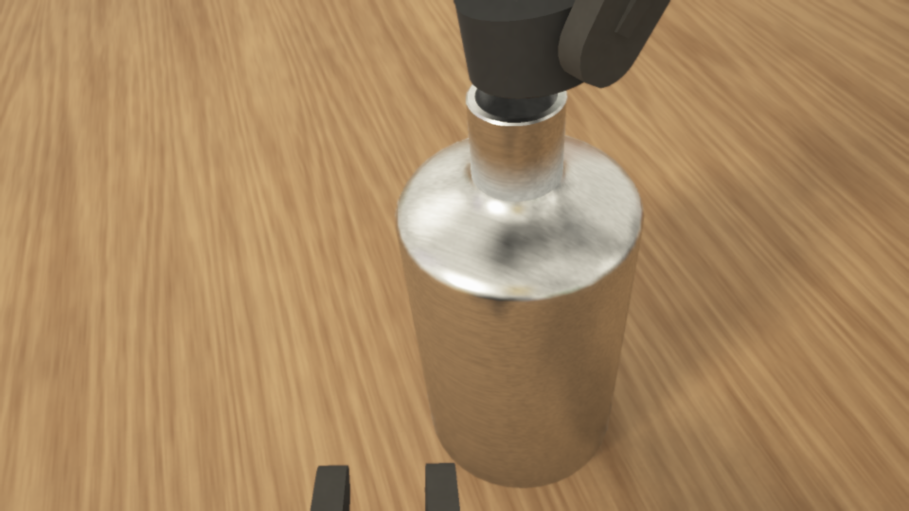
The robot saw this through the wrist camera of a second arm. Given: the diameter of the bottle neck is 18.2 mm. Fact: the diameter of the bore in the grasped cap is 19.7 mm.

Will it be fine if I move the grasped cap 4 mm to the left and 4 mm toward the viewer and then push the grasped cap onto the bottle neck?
Not yet. That move goes the wrong way. Tilt the grasped cap's tail end 7 deg to the right and 5 deg toward the viewer, pivoting on its bottom. Move the grasped cap 4 mm to the left and 4 mm away from the viewer. Then slide it straight on.
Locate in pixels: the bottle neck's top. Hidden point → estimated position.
(515,94)
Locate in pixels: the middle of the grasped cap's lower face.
(536,64)
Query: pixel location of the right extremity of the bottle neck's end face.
(567,92)
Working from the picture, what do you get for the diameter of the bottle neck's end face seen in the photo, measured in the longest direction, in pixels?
101 px
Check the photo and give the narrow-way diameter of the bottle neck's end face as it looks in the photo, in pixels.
57 px
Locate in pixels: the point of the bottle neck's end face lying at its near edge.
(515,124)
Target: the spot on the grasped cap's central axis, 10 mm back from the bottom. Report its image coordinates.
(529,5)
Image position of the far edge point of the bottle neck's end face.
(516,66)
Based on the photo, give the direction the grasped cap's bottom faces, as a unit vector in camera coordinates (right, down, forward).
[0.19, 0.74, 0.64]
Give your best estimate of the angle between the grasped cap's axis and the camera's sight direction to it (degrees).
64 deg
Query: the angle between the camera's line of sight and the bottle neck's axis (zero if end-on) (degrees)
56 deg
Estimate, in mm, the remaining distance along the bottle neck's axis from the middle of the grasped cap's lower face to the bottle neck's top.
8 mm
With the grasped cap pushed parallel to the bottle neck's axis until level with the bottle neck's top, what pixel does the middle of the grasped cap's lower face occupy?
(536,105)
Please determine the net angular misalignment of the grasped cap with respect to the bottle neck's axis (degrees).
9 deg
